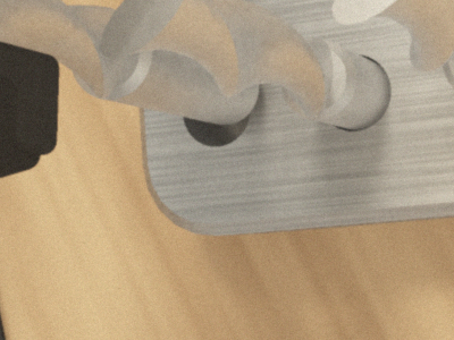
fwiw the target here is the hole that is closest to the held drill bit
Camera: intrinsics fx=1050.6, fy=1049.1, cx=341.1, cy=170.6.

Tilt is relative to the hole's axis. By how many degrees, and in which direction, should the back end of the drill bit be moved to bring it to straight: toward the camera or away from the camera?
2°, away from the camera
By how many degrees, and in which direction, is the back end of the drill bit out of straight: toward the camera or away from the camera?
2°, toward the camera
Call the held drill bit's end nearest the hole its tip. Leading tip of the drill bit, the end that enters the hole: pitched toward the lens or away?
Away
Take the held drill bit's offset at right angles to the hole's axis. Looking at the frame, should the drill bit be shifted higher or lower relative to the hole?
Lower
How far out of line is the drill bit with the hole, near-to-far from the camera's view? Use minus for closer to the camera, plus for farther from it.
-1.8 mm
